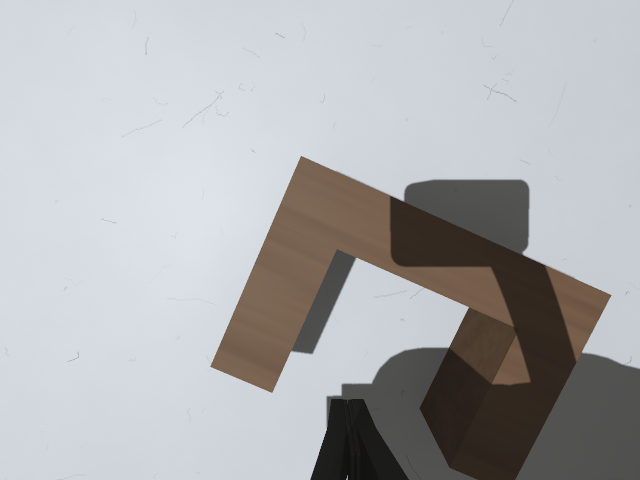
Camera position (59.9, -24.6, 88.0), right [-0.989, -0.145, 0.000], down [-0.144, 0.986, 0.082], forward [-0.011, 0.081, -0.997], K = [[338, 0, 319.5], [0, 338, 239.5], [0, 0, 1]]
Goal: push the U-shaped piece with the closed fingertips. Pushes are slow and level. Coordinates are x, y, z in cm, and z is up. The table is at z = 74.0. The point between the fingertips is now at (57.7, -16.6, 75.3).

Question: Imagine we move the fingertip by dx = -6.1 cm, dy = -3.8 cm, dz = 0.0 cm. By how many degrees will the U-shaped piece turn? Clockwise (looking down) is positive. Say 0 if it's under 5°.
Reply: -29
